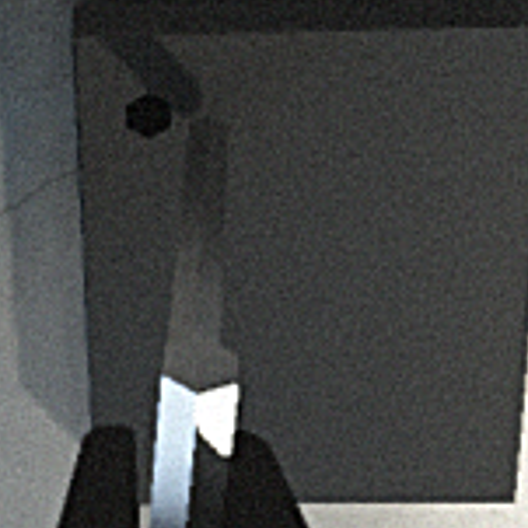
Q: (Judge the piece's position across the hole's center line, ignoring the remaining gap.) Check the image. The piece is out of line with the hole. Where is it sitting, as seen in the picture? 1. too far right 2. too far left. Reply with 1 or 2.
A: 1
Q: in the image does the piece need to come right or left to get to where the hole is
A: left
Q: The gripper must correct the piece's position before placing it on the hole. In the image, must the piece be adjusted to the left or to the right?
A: To the left
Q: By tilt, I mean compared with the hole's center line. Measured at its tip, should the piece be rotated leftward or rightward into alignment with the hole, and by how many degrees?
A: Leftward, 6°
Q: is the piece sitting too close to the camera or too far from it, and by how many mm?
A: too far from the camera, 1.7 mm
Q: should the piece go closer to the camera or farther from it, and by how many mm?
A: closer to the camera, 1.7 mm
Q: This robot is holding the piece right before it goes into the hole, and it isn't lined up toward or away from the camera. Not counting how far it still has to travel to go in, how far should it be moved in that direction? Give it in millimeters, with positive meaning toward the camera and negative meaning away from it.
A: +1.7 mm
